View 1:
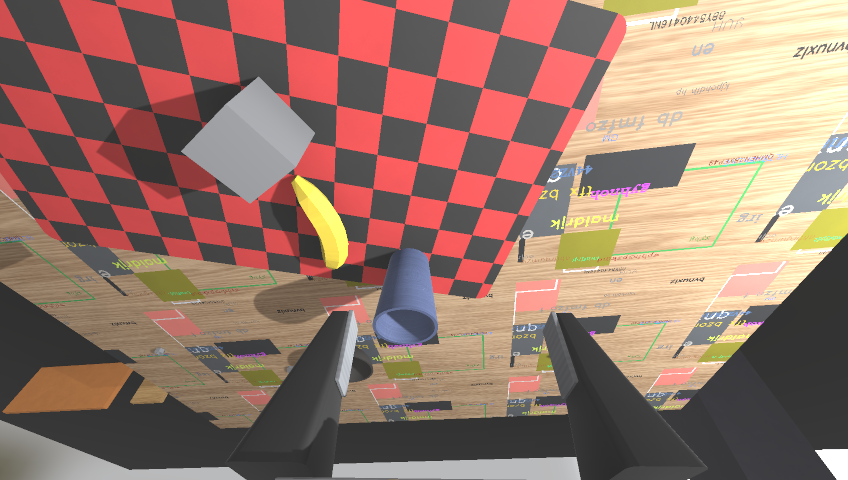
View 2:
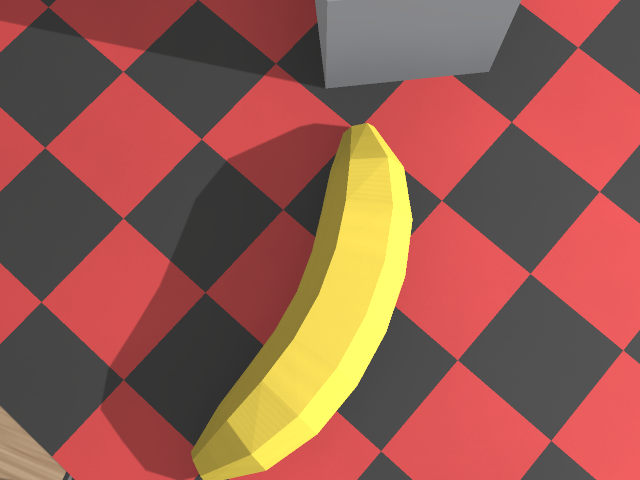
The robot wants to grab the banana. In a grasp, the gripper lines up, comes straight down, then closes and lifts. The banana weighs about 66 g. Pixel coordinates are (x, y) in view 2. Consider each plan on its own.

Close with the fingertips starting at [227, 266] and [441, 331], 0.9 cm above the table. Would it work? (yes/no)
yes

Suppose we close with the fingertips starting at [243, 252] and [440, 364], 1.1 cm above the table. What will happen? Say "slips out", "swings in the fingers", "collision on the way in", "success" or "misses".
success

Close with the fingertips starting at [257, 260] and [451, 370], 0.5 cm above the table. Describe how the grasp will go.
It's held firmly, and lifts cleanly.
